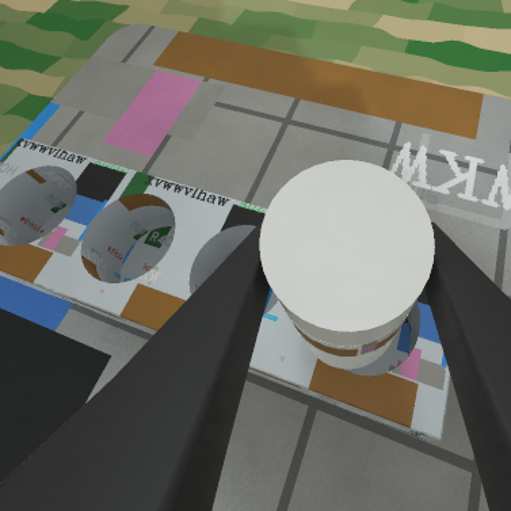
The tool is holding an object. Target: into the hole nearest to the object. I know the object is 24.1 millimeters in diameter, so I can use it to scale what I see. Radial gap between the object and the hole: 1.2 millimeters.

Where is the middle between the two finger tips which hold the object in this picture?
(346, 241)
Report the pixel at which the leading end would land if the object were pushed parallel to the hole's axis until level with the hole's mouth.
(347, 314)
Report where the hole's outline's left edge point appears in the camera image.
(312, 314)
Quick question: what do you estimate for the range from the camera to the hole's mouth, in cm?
11.8 cm
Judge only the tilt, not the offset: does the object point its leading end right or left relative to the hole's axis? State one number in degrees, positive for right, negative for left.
-1
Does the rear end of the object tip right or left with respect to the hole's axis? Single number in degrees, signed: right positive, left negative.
1
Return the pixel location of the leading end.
(347, 313)
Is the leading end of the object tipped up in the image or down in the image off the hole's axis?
up
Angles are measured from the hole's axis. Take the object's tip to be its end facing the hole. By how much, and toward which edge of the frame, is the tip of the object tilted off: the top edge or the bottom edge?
2° toward the top edge
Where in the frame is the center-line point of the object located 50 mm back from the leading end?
(346, 248)
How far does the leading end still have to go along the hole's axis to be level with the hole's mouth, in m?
Unclear from nearly end-on: probably 0.0000 to 0.0040 m. A look from the side would settle it.
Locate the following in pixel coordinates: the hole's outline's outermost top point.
(363, 261)
